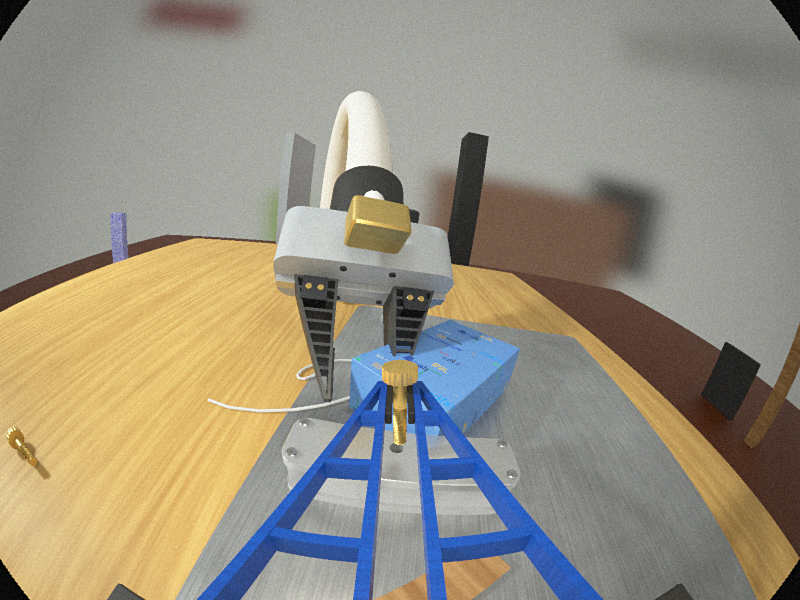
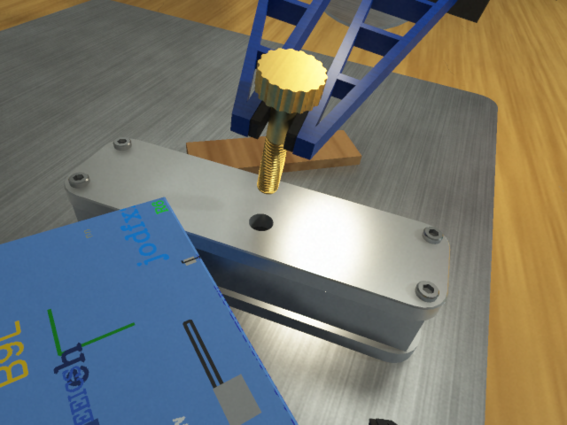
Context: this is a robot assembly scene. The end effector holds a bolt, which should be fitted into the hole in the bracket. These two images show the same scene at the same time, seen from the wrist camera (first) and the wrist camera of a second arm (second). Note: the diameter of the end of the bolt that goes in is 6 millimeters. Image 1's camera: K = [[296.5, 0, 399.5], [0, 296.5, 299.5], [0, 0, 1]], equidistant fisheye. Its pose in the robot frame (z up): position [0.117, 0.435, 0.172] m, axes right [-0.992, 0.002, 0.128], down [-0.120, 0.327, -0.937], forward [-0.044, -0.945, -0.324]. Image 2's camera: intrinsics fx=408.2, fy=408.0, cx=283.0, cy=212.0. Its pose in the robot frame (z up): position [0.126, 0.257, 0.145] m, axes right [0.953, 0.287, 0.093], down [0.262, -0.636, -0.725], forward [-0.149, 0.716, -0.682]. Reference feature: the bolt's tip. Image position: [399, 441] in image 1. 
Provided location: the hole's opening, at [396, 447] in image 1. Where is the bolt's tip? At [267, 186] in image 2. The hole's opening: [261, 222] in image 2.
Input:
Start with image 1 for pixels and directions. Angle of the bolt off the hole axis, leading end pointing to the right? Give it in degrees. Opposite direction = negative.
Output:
8.3

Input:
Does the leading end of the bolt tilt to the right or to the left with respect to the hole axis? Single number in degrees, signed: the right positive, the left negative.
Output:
8.3

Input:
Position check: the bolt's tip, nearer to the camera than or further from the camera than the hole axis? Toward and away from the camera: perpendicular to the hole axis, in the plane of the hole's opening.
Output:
Nearer

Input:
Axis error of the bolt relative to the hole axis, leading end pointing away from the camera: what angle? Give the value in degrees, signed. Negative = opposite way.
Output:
-7.6

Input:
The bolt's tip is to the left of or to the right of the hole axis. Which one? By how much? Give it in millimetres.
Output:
Right, 0.9 mm

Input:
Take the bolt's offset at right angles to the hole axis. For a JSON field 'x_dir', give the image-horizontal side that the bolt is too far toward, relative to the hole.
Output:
right
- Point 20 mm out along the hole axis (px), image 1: [402, 418]
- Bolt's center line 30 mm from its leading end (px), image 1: [399, 382]
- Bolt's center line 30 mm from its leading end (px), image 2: [286, 98]
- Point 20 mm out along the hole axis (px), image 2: [265, 165]
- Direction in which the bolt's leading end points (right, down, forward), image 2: [-0.17, 0.58, 0.79]
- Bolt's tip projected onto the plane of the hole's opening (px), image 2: [265, 211]
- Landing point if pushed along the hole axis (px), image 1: [397, 454]

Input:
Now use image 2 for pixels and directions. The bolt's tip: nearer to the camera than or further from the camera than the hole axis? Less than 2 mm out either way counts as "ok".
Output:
Further

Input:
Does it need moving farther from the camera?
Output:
No.

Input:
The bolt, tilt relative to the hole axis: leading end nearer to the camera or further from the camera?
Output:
Further
